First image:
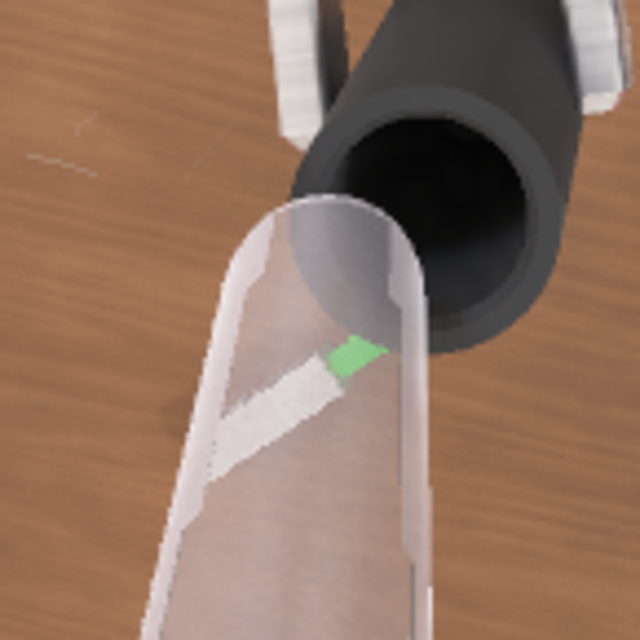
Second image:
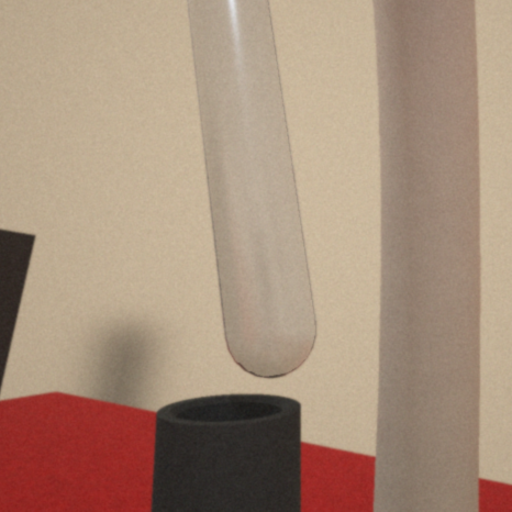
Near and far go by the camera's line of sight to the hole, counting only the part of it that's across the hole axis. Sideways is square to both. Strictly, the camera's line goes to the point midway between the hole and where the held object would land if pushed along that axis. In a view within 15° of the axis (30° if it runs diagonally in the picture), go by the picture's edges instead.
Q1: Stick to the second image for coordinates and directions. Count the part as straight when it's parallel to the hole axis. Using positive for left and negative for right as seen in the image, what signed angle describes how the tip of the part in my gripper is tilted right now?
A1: -8°
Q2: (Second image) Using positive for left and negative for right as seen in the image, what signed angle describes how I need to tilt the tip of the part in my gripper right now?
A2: 8°
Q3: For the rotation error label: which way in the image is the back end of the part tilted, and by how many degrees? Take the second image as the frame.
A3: Left, 8°
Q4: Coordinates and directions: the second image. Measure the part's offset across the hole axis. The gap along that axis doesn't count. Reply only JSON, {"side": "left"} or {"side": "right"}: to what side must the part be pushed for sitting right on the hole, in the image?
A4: {"side": "left"}
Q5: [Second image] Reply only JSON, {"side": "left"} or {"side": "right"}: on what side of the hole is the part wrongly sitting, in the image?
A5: {"side": "right"}
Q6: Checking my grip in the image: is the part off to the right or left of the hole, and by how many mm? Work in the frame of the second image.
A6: Right, 8.6 mm
